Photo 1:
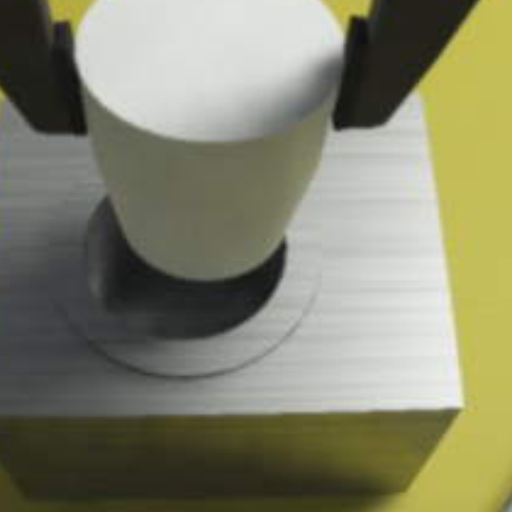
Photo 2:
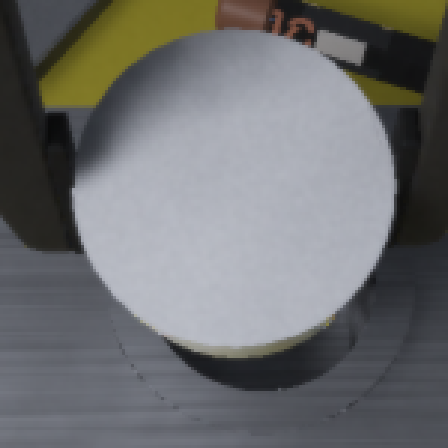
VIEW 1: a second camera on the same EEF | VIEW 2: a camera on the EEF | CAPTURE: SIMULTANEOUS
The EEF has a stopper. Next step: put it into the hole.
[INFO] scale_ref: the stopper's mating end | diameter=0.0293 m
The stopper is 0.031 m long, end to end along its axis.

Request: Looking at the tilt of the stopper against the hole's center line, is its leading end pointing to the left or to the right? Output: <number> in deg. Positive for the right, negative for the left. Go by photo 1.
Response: -2
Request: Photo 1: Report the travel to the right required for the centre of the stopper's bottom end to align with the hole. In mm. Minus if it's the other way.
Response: -2.9
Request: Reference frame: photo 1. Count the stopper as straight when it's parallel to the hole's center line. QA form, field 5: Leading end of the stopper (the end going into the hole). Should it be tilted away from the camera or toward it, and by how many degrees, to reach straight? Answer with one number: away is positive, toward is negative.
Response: 8°
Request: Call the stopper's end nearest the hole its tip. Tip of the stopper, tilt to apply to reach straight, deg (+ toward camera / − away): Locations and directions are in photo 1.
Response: -8°
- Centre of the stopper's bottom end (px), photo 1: (204,211)
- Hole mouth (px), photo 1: (184,246)
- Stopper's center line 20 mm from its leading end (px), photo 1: (208,110)
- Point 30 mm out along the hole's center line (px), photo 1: (179,127)
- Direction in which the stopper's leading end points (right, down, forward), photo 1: [-0.05, 0.56, 0.83]
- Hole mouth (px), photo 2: (261,279)
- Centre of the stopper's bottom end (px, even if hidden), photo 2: (240,255)
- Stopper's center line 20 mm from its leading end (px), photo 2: (236,215)
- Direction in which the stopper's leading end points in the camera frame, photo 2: [-0.01, 0.06, 1.00]
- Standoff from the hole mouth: 9.9 mm
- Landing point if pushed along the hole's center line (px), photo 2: (239,280)
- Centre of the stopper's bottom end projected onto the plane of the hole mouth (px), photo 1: (204,245)
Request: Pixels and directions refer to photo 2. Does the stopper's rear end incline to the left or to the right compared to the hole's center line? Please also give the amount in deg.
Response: Left, 1°
